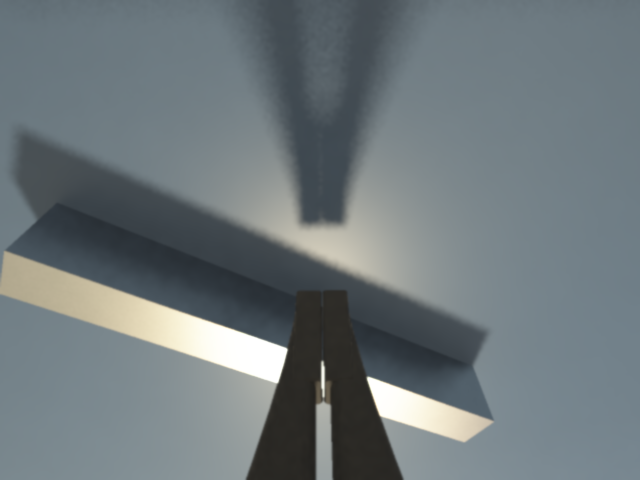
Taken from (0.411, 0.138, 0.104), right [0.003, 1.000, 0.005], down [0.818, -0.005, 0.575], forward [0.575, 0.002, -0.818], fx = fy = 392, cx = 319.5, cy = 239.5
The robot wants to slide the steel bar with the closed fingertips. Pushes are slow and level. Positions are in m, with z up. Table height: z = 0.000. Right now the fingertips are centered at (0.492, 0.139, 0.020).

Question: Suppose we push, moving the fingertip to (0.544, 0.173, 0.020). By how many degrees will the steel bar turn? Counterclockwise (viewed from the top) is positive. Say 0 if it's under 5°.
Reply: -10
